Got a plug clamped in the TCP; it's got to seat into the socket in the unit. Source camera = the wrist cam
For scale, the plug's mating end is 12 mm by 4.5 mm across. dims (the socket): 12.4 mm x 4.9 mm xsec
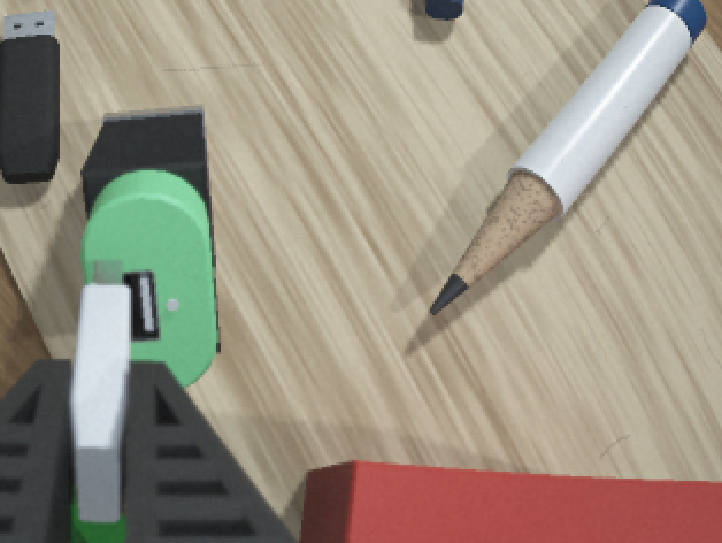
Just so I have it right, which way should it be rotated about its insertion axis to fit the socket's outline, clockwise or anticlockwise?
Anticlockwise
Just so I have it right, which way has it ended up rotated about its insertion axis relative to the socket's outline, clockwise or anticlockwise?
Clockwise
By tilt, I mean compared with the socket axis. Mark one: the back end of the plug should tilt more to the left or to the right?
left
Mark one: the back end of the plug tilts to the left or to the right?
right
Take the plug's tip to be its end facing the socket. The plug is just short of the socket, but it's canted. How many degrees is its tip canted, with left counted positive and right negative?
+4°
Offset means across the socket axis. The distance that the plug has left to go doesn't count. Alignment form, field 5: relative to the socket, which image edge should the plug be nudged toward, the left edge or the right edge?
Right edge
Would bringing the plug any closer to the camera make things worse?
Yes
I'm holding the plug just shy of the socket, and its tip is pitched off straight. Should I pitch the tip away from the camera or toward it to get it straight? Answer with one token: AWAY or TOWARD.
AWAY
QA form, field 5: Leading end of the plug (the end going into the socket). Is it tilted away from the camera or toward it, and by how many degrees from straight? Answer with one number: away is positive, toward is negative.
-9°
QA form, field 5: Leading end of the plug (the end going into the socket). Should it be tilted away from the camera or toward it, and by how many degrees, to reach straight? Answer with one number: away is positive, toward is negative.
9°
